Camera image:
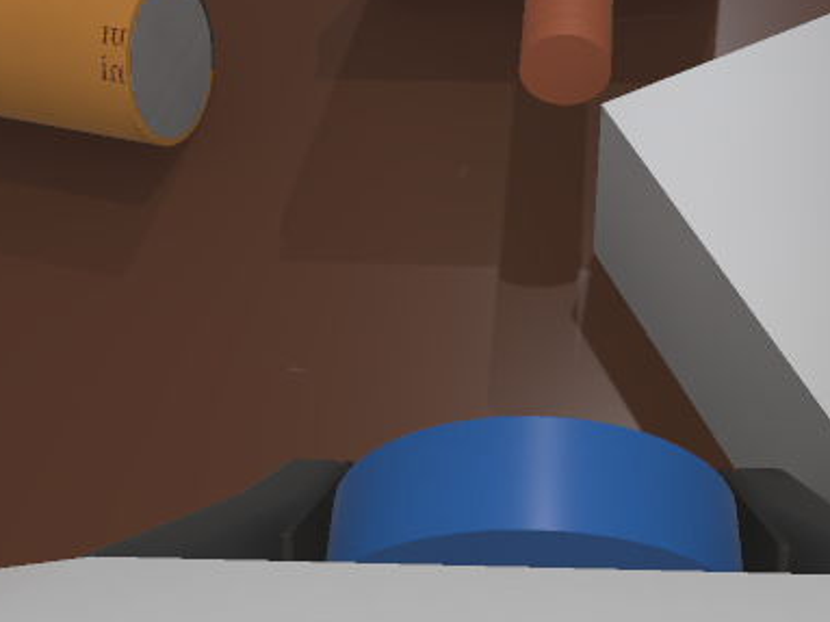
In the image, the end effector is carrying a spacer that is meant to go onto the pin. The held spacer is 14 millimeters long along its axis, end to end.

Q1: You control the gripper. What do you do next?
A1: Swing the spacer's tail end 2° left and 5° farther from the camera, pivoting on its leading end. Move the spacer 1 mm right and 6 mm closer to the camera. Then slide it straight on.
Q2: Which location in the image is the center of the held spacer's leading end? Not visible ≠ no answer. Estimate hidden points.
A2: (533, 520)
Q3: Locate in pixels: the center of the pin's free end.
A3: (565, 71)
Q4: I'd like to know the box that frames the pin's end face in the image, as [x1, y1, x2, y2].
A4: [519, 35, 611, 104]
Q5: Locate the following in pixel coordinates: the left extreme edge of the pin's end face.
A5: (519, 69)
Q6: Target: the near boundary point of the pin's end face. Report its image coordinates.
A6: (567, 34)
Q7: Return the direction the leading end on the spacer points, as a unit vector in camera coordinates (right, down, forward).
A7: [0.04, -0.84, 0.55]
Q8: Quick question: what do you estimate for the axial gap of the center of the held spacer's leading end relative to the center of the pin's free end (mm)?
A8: 75
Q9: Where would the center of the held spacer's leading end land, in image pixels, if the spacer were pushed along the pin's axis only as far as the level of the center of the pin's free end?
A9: (557, 97)
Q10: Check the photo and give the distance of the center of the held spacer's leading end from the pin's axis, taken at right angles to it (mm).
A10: 6
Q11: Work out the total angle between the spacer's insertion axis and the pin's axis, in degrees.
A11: 6
